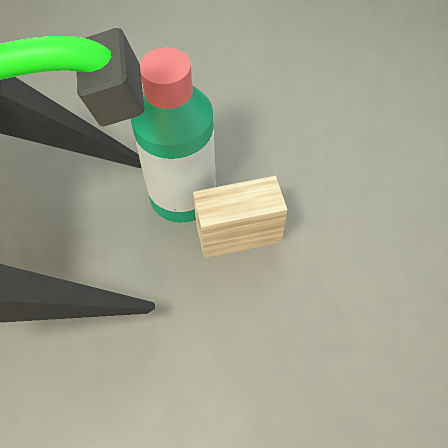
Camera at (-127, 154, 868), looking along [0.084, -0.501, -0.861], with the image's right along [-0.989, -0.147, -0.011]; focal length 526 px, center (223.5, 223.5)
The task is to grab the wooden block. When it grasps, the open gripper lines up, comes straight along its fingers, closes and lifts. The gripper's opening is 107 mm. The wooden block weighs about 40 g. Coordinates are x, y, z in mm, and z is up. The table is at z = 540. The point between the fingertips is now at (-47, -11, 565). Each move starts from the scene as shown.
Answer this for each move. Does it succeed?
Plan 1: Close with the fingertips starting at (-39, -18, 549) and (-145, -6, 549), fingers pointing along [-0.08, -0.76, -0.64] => No.
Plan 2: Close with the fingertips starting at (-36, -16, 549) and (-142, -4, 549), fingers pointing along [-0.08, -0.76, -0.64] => No.
